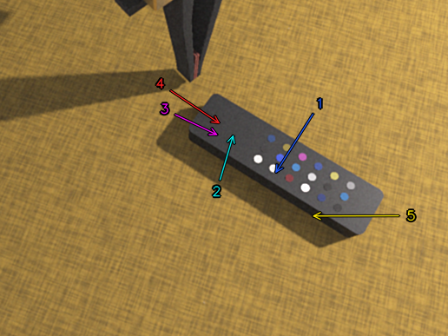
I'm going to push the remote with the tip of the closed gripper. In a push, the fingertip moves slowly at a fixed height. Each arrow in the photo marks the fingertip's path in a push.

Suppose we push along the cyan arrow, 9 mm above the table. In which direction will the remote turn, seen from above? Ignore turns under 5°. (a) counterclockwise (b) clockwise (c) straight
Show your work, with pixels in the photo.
The push goes from (219, 180) to (233, 136).
In the photo, it goes mostly up.
The center of mass is at (281, 164).
The push's line passes left of the center of mass.
Pushing up, left of the center of mass, turns it clockwise.
Answer: b
